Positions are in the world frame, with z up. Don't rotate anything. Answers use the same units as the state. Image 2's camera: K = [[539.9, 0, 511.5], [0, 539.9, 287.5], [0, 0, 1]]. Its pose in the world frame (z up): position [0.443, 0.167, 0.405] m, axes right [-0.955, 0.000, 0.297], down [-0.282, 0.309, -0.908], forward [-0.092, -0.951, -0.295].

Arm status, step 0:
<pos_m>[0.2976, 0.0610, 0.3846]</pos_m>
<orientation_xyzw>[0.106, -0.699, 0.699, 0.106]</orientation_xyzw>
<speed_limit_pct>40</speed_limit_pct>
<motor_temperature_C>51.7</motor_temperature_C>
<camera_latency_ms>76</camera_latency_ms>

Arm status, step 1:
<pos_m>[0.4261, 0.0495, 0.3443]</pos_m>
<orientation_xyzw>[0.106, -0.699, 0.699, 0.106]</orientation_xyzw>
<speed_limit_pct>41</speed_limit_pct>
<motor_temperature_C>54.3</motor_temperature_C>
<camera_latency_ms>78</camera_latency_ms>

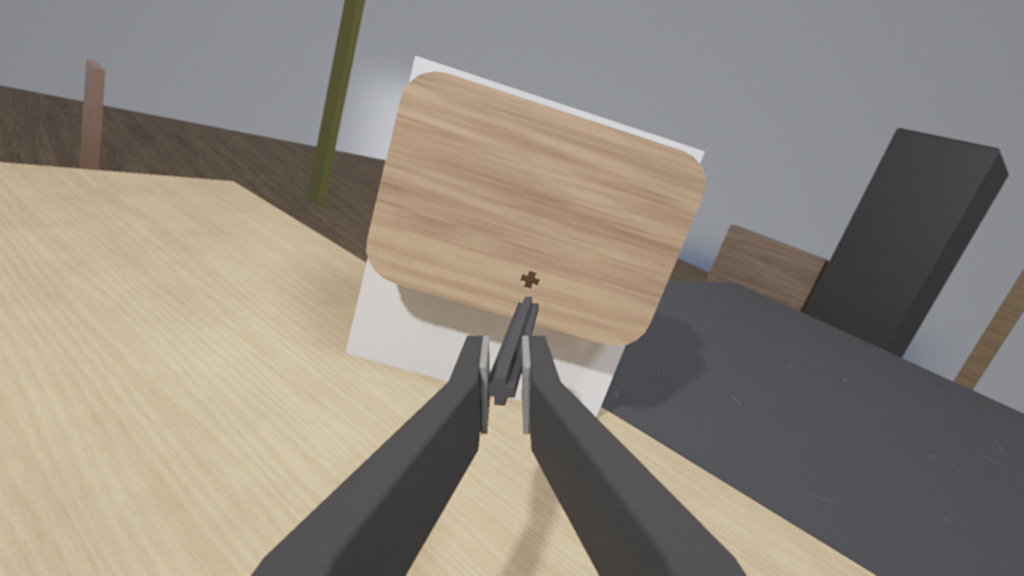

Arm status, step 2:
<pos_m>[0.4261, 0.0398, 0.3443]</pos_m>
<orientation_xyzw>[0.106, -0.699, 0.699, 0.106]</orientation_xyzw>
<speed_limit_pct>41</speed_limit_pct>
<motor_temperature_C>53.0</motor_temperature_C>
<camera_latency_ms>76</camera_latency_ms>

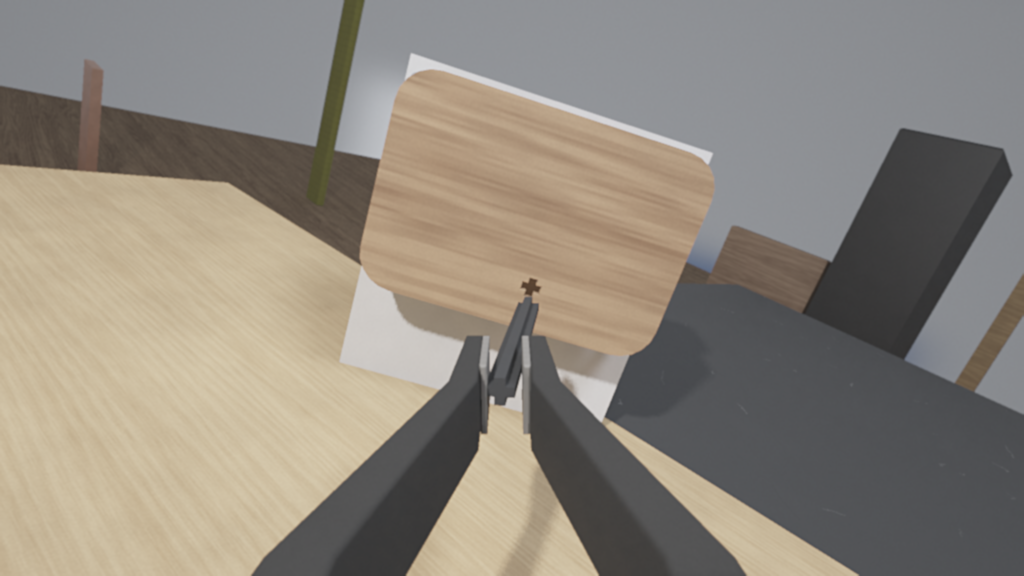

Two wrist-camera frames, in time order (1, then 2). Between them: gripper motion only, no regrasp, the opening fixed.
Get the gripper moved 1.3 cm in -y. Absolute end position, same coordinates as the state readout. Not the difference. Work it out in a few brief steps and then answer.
Now at [0.4261, 0.0398, 0.3443]
Move by [0.0000, -0.0130, 0.0000]
x: 0.4261 + 0.0000 = 0.4261
y: 0.0398 - 0.0130 = 0.0268
z: 0.3443 + 0.0000 = 0.3443
Answer: [0.4261, 0.0268, 0.3443]
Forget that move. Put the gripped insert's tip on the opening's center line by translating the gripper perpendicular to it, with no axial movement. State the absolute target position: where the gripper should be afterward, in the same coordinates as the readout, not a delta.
[0.4239, 0.0398, 0.3428]
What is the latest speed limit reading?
41%
